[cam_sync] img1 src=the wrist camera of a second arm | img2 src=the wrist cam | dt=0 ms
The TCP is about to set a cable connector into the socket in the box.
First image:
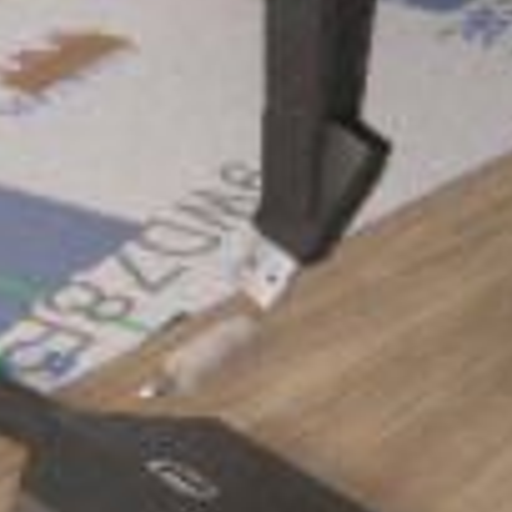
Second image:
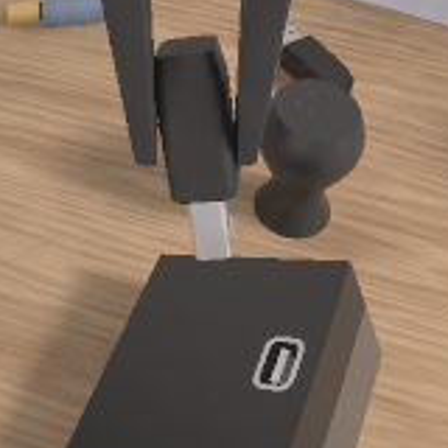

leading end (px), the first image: (255, 290)
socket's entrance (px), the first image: (182, 478)
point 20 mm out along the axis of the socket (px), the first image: (218, 379)
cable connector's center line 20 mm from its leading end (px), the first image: (311, 204)
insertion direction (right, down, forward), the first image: [-0.32, 0.89, 0.33]
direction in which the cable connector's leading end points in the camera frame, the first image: [-0.45, 0.67, 0.59]
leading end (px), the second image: (215, 245)
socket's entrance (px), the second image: (279, 363)
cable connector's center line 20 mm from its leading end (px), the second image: (200, 141)
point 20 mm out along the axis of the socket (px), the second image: (249, 306)
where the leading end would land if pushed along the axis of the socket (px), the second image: (276, 361)
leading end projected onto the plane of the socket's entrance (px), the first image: (185, 479)

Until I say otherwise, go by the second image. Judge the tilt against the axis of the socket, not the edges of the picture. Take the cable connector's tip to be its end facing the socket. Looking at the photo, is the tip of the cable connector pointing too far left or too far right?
It's pointing too far left.

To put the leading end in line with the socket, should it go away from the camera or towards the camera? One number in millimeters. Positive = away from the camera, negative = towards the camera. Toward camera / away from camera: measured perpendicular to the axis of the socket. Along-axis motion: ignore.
-1

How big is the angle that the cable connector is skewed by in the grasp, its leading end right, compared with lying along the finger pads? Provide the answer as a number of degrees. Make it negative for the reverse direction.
8

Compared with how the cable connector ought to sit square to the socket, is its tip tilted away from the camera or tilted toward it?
Toward it

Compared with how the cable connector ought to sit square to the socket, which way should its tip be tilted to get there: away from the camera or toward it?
Away from the camera

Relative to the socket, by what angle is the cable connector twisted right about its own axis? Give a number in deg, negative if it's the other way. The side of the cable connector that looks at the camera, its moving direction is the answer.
20

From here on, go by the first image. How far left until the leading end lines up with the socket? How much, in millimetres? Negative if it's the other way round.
1

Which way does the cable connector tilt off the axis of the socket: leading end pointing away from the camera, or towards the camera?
away

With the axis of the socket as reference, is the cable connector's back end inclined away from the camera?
no
